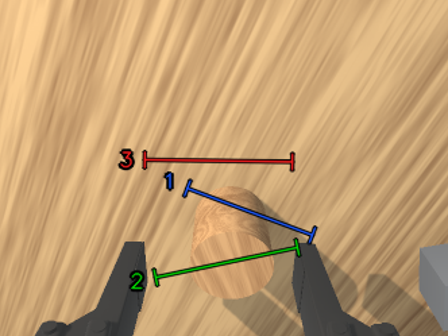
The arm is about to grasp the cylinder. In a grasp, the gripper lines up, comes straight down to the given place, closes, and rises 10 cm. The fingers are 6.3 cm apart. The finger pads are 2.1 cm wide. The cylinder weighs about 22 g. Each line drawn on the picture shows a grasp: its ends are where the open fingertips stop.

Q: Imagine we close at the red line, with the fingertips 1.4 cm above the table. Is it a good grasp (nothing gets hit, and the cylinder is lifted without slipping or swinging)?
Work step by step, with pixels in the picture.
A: Open fingertips: (144, 159) and (292, 161)
Way in: clear.
Between the pads: nothing. They close 0.9 cm to the side of it.
Answer: No.
